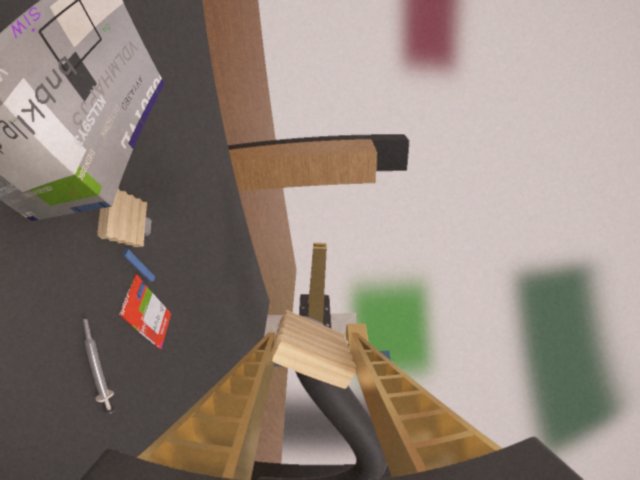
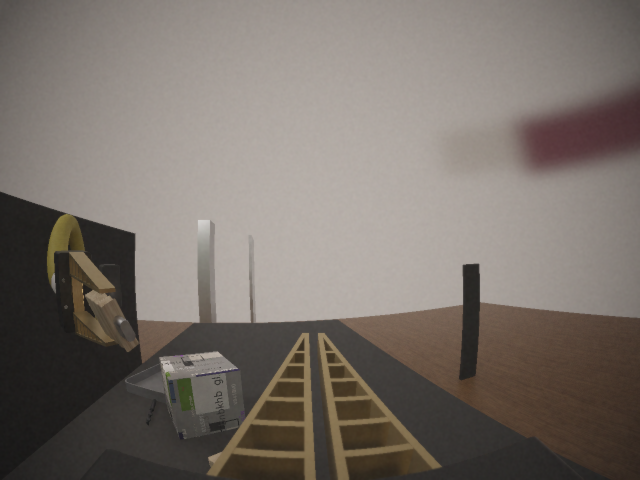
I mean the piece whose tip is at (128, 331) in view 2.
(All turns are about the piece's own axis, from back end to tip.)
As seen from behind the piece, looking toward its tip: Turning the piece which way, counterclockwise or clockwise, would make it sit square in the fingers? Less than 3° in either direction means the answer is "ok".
Counterclockwise
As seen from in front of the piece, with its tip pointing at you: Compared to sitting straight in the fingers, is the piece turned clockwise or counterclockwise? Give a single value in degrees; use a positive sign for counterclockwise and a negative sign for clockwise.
+24
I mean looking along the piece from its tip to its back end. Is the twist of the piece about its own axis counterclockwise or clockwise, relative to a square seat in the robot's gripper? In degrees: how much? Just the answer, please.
24° counterclockwise
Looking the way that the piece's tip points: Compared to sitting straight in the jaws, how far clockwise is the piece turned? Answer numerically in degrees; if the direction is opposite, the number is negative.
+24
